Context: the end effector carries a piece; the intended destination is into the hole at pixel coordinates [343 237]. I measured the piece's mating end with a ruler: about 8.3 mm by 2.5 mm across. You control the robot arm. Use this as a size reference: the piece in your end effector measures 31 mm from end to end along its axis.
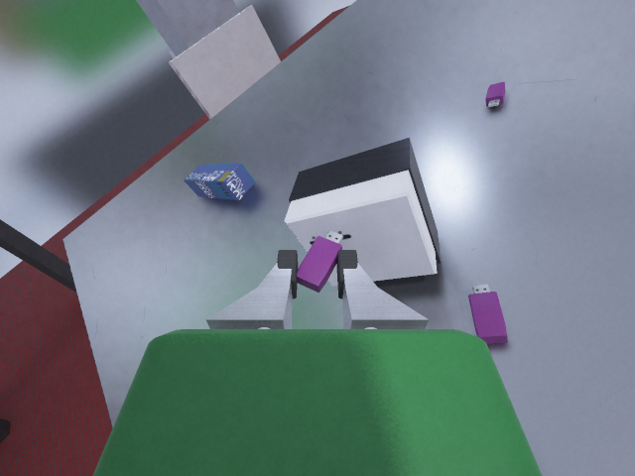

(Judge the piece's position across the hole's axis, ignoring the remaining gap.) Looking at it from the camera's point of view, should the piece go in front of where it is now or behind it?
behind
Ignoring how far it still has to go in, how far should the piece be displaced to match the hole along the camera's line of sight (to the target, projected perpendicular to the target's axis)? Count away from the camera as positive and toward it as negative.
+8.7 mm
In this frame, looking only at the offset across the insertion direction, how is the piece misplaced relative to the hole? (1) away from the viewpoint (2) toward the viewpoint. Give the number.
2
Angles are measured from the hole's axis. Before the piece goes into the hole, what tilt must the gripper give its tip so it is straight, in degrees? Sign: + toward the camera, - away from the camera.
-10°
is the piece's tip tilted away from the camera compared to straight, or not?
no
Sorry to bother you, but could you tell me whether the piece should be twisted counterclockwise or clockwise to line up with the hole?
Counterclockwise
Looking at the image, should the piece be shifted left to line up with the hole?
No
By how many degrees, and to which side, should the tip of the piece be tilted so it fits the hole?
16° to the left
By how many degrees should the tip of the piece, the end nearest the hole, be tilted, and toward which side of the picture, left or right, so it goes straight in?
16° to the left
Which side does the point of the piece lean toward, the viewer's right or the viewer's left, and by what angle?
The viewer's right, 16°
